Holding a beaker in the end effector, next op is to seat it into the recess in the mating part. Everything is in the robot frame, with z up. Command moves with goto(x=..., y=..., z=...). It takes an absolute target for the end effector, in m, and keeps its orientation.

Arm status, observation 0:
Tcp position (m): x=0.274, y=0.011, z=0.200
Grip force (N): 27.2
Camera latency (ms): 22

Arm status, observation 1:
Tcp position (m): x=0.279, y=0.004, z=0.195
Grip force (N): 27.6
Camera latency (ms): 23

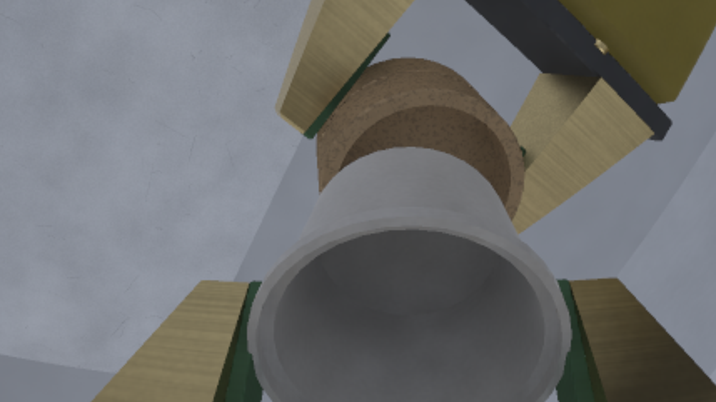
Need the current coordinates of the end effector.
x=0.279, y=0.004, z=0.195
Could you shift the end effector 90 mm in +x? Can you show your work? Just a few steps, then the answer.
Now at x=0.279, y=0.004, z=0.195
Move by x=0.090, y=0.000, z=0.000
x: 0.279 + 0.090 = 0.369
y: 0.004 + 0.000 = 0.004
z: 0.195 + 0.000 = 0.195
Answer: goto(x=0.369, y=0.004, z=0.195)
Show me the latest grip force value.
27.6 N
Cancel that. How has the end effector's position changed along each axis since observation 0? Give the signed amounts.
x=0.005, y=-0.007, z=-0.005
